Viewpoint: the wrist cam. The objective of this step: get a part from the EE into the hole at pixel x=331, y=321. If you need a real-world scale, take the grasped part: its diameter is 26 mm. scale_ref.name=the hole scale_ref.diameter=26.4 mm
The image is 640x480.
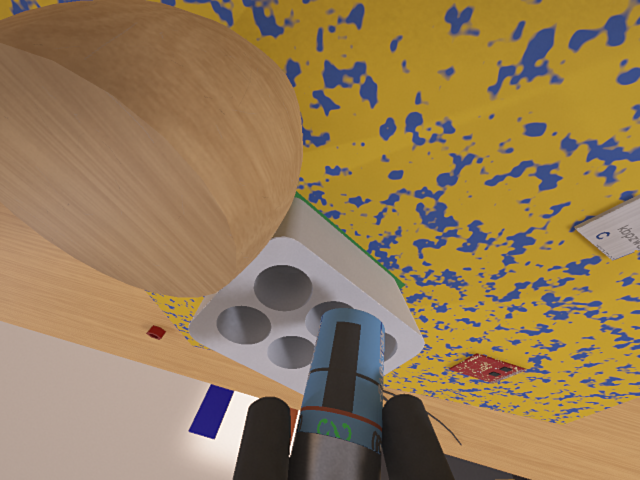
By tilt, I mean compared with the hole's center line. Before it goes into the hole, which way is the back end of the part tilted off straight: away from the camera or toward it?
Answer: The back end is tilted 14° away from the camera.
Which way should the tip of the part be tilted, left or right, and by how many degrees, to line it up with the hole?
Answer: Left, 16 degrees
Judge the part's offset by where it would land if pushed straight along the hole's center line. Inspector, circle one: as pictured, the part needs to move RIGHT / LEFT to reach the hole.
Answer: Left
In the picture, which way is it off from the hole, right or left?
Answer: right
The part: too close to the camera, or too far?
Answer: Too close
